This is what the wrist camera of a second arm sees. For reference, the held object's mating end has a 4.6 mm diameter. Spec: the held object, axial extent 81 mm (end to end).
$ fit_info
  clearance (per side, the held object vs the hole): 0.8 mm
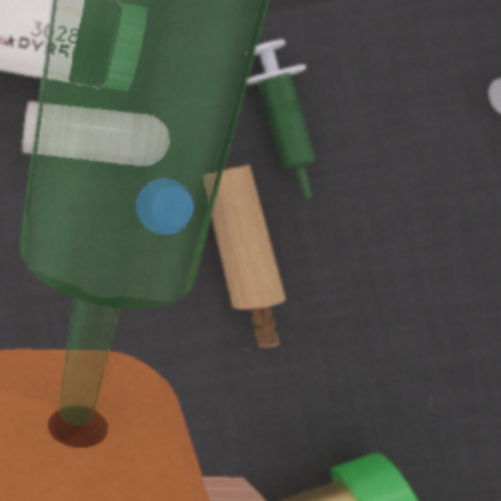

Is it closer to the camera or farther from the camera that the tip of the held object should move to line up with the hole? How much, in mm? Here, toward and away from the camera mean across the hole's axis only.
1.5 mm closer
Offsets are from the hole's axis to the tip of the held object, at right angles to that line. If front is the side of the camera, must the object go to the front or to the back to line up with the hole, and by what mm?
To the front, 1.5 mm.
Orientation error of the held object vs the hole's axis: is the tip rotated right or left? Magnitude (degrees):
8° left
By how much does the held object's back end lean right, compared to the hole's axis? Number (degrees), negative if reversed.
+8
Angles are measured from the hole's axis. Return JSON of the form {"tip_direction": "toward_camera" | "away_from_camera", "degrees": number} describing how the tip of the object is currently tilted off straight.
{"tip_direction": "away_from_camera", "degrees": 6}
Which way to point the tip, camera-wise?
Toward the camera.
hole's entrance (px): (77, 425)
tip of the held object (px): (75, 411)
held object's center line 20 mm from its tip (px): (108, 244)
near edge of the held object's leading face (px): (75, 425)
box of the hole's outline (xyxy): [47, 406, 108, 447]
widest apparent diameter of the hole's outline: 61 px
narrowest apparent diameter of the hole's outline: 42 px
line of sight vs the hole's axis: 51°
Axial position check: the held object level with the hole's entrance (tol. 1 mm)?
yes
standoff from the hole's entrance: 0.5 mm
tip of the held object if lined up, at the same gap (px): (77, 421)
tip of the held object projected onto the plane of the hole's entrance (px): (75, 415)
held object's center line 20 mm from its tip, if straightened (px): (75, 231)
